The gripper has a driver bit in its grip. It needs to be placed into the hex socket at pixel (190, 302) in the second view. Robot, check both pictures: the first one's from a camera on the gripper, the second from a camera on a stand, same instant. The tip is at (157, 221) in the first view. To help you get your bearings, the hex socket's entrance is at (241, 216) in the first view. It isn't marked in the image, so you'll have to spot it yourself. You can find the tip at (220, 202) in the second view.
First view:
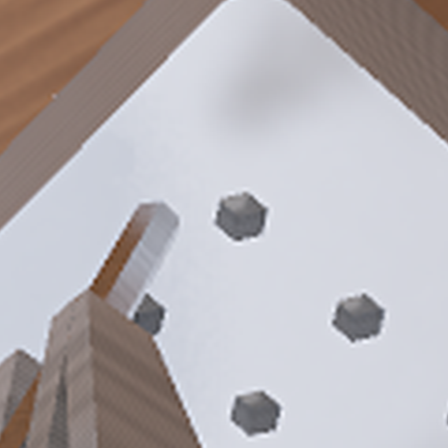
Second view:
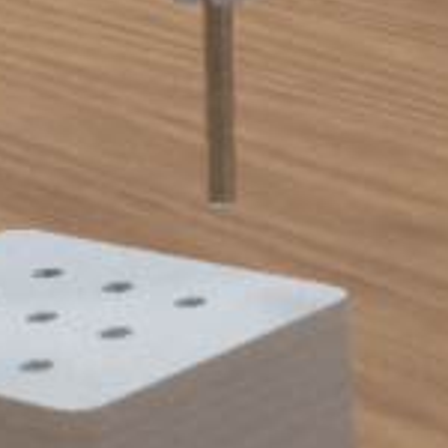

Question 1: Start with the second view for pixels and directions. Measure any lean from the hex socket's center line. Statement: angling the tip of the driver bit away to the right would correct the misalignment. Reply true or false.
true

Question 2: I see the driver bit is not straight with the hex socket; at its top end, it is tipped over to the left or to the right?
It is tipped to the right.

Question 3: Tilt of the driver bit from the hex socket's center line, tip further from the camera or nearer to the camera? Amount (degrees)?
Nearer, 7 deg

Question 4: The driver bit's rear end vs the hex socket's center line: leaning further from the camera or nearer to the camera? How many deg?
Further, 7 deg

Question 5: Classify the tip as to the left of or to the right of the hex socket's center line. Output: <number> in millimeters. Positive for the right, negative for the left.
3.8

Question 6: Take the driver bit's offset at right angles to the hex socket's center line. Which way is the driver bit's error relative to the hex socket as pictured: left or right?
Right

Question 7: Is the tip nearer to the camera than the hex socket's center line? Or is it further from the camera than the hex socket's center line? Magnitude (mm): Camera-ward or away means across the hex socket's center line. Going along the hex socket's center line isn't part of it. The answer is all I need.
Further, 4.5 mm

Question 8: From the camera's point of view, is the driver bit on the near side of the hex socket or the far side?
The far side.
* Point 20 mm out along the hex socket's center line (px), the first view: (218, 366)
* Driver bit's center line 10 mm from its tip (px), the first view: (119, 287)
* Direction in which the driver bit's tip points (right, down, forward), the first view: [0.25, -0.45, 0.86]
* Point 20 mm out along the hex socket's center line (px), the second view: (174, 104)
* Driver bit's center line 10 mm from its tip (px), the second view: (218, 102)
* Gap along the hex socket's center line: 8.6 mm
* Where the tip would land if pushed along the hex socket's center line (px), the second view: (227, 285)
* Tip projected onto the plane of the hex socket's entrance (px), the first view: (169, 162)

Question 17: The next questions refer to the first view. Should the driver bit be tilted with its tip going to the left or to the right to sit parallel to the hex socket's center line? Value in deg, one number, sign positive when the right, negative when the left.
-8
